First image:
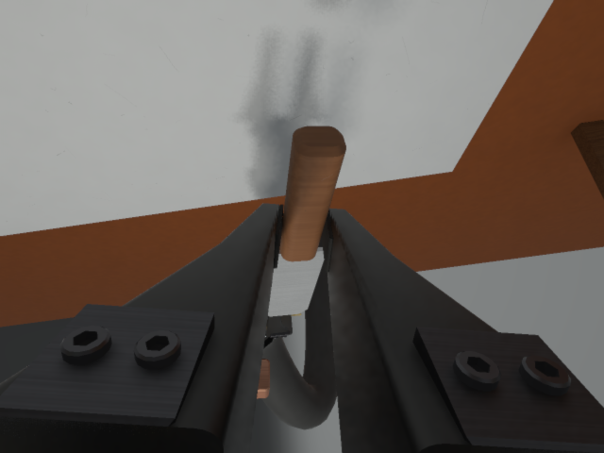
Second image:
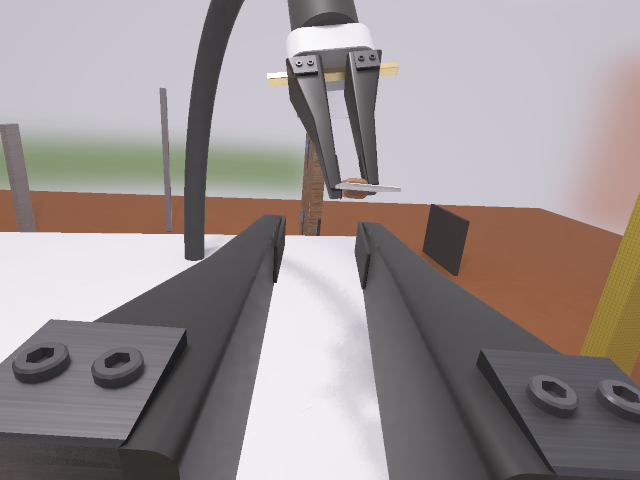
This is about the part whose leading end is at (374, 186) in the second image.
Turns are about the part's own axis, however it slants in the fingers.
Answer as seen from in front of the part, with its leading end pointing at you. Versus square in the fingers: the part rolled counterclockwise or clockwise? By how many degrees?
clockwise, 11 deg

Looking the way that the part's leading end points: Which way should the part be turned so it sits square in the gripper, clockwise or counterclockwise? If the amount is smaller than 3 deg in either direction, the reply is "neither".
clockwise

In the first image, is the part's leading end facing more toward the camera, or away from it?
away

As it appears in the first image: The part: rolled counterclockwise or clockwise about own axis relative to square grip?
counterclockwise
